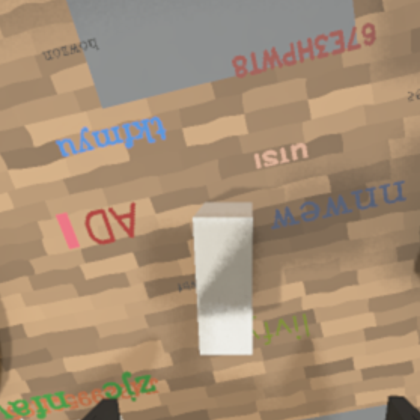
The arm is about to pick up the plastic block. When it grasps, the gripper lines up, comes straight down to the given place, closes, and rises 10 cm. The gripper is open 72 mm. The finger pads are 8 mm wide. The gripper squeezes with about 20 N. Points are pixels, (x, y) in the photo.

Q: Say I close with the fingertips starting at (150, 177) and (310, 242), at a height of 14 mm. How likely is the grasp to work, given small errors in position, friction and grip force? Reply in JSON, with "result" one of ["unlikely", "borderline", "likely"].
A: {"result": "borderline"}
